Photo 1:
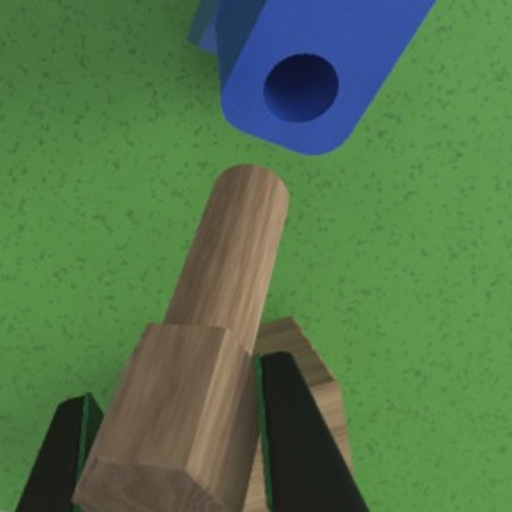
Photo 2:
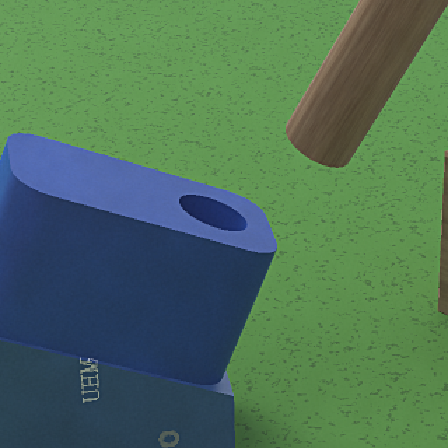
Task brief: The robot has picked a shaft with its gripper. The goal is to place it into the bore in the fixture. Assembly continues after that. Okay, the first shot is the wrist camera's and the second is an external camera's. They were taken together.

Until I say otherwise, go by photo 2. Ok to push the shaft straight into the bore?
Not yet. Tilt the shaft's rear end 7° to the left and 12° away from the viewer, pivoting on its leading end. Move the shaft 16 mm to the left and 2 mm away from the viewer. Then push it straight in.
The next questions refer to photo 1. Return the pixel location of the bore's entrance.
(300, 89)
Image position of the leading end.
(249, 198)
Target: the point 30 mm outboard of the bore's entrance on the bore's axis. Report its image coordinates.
(316, 165)
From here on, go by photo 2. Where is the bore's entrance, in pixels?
(213, 212)
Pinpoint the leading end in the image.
(317, 143)
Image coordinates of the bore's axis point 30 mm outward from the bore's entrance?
(259, 99)
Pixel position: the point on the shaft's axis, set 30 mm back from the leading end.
(380, 40)
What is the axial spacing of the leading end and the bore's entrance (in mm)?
27 mm
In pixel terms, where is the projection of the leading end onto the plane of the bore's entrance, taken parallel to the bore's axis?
(275, 242)
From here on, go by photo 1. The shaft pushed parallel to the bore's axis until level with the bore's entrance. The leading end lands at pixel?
(243, 131)
